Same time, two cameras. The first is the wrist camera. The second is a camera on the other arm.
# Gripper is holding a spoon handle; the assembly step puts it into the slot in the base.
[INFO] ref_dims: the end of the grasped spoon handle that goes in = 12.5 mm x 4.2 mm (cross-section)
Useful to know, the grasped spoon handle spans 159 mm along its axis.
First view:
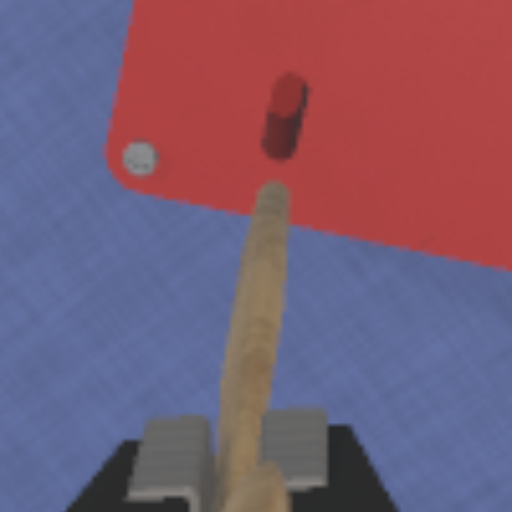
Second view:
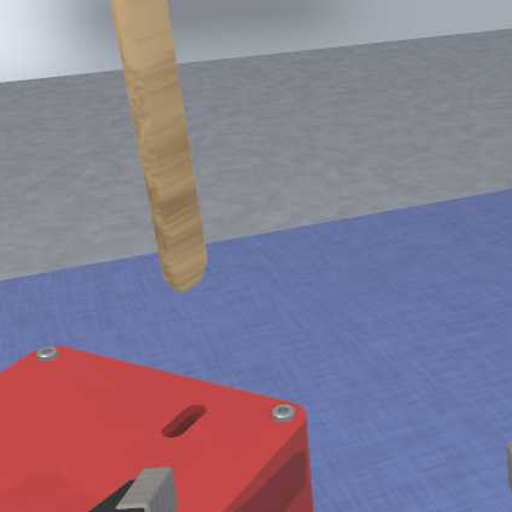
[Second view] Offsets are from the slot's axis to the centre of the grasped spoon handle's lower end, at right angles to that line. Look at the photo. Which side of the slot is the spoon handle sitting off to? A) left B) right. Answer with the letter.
B
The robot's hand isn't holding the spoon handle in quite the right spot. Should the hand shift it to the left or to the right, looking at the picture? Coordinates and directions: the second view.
It should shift it to the left.
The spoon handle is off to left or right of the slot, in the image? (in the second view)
Right
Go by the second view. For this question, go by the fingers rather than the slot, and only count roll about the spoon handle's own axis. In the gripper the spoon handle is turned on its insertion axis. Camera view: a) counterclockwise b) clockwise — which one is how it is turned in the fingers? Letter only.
b
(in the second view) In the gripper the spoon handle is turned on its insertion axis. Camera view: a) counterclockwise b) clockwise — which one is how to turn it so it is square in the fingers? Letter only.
a
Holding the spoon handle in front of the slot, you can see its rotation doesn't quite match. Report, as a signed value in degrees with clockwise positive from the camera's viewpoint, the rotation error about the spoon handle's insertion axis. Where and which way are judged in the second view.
+4 degrees
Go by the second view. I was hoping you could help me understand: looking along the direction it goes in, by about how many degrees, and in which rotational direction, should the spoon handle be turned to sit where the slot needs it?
4° counterclockwise
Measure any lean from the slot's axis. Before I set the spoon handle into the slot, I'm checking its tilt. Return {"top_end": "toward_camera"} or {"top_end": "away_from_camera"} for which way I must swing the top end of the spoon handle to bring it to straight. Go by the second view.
{"top_end": "away_from_camera"}
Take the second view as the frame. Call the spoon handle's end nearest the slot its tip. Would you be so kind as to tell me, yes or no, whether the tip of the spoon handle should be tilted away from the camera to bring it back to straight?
No
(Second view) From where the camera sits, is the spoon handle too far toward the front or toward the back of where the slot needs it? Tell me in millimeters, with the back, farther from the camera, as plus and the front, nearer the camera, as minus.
+6 mm
